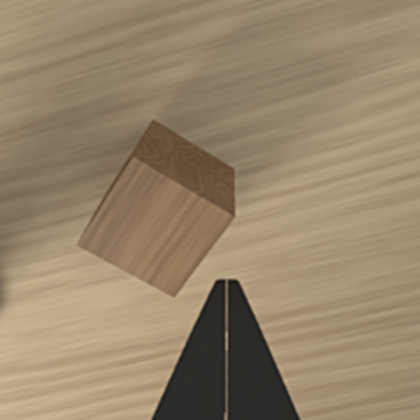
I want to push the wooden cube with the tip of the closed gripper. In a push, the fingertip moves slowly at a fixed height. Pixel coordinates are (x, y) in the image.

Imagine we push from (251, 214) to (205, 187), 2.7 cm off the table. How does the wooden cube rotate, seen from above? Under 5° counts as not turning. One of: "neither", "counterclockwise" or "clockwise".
counterclockwise
